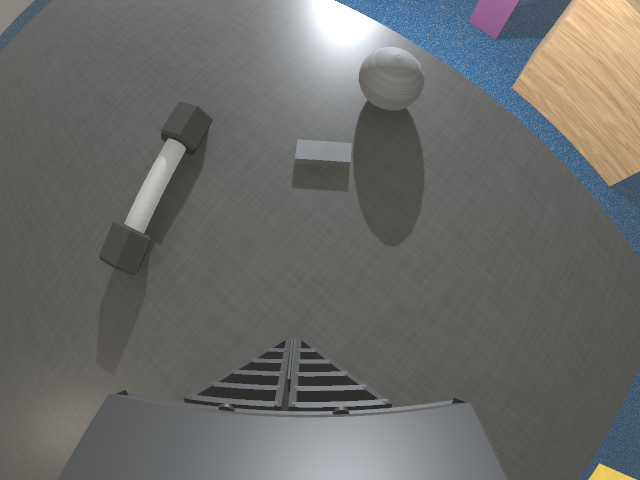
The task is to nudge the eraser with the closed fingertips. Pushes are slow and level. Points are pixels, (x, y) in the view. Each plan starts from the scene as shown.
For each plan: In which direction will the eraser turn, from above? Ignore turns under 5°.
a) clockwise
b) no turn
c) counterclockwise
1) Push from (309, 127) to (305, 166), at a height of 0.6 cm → c
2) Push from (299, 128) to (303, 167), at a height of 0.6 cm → c
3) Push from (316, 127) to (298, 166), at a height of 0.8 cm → c
